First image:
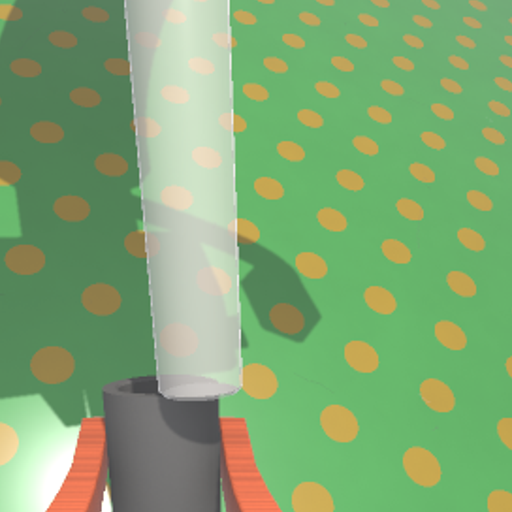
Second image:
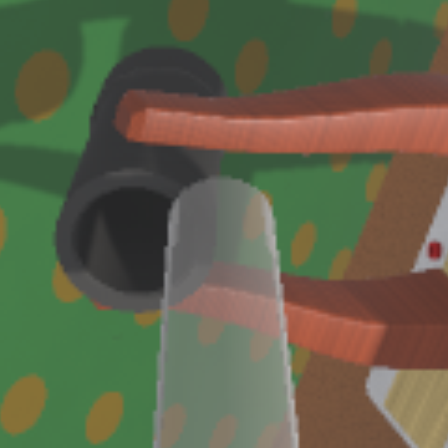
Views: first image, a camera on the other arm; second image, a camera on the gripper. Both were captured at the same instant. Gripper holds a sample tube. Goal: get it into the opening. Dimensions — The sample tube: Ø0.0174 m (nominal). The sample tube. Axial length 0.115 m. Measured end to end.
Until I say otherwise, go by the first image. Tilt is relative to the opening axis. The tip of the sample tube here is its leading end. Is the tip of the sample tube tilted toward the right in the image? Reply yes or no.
yes
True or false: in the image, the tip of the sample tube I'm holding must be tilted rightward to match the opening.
False
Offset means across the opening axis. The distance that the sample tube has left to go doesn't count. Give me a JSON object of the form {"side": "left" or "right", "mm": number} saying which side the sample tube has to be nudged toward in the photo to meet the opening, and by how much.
{"side": "left", "mm": 9}
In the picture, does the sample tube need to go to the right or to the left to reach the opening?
It needs to go to the left.
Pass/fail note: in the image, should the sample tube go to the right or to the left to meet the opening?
To the left
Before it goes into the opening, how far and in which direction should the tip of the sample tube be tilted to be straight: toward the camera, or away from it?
2° toward the camera
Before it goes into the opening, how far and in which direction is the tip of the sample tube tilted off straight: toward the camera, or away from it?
2° away from the camera
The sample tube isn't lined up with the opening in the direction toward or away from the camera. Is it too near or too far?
Too near
